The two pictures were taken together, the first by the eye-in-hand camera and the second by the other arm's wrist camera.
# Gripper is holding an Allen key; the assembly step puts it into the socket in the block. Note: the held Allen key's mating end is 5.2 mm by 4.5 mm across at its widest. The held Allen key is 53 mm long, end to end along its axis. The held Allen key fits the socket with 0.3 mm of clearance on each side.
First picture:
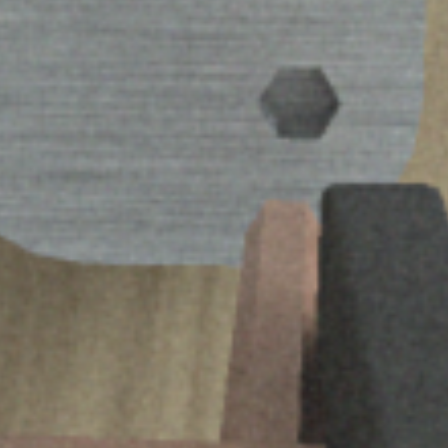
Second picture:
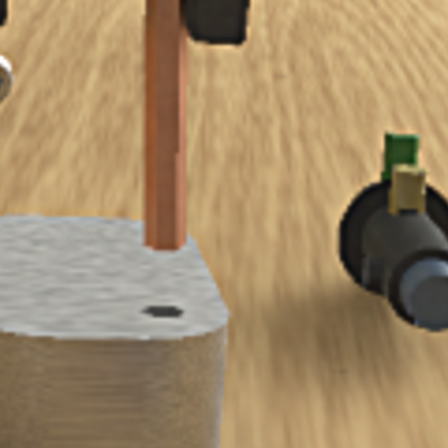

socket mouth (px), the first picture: (299, 103)
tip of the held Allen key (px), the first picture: (285, 233)
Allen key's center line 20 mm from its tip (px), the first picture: (279, 317)
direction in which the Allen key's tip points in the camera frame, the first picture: [0.08, -0.17, 0.98]
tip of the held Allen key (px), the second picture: (164, 247)
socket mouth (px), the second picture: (163, 311)
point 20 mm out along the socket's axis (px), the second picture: (172, 158)
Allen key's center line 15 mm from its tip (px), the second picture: (165, 127)
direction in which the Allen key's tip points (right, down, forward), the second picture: [-0.02, 0.95, 0.30]
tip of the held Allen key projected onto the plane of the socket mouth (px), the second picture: (159, 326)
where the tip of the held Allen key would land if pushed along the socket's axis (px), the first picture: (280, 196)
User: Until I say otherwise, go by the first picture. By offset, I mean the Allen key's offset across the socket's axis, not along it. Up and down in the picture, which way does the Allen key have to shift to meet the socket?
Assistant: Up
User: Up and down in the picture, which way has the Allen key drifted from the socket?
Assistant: Down
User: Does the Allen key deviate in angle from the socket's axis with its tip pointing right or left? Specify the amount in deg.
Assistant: 3° right
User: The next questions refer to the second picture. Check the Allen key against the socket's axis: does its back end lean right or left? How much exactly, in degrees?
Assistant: 3° left
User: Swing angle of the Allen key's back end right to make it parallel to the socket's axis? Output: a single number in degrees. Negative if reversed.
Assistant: 3
